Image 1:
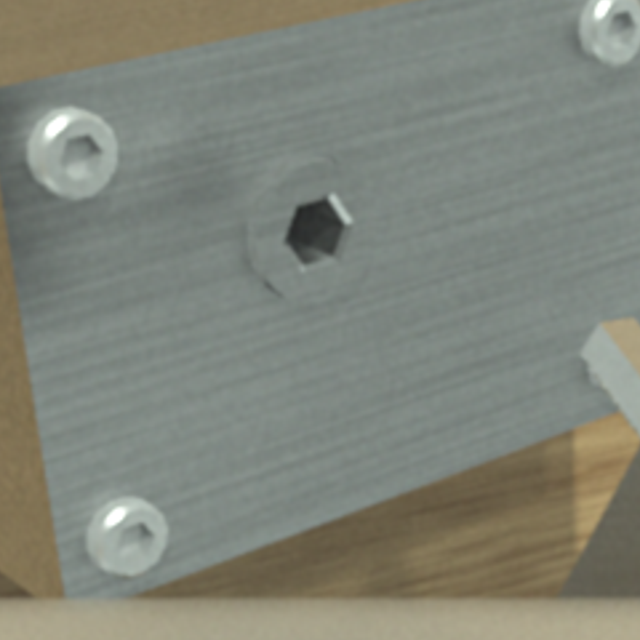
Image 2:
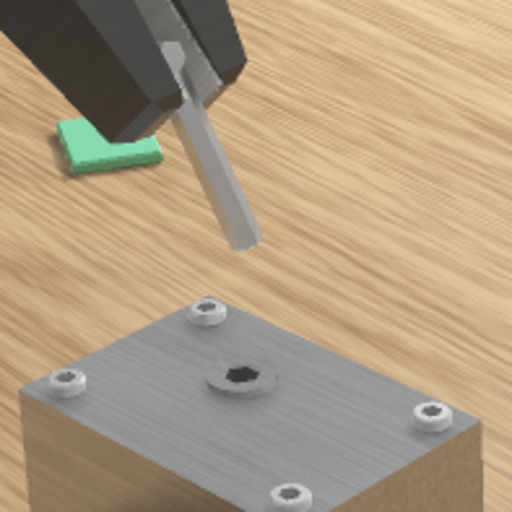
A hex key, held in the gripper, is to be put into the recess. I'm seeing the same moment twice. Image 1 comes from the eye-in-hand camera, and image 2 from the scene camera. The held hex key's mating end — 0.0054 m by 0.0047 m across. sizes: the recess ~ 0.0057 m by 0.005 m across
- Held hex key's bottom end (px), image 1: [612, 344]
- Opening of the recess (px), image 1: [318, 233]
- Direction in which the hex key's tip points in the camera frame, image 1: [-0.42, -0.59, 0.68]
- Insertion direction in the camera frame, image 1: [-0.70, -0.35, 0.63]
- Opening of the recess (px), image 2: [241, 372]
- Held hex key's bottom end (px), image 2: [248, 244]
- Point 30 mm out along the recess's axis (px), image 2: [231, 205]
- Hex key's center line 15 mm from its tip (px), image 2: [208, 160]
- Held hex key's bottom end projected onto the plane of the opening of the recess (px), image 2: [256, 396]
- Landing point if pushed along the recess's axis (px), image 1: [394, 253]

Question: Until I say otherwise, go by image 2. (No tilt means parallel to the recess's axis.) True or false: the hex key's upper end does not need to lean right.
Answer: false

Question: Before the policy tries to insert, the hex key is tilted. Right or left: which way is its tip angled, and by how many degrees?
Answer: Right, 20 degrees

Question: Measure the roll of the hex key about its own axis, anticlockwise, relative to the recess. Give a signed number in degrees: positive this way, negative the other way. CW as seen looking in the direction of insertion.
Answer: 0

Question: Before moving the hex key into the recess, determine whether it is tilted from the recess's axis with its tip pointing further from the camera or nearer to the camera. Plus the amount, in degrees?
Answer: 7 degrees nearer

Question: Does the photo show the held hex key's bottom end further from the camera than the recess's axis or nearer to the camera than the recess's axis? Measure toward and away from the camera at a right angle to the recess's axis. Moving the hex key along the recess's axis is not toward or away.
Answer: Nearer

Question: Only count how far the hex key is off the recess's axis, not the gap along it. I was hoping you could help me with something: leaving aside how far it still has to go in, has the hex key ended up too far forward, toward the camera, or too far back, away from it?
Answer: forward
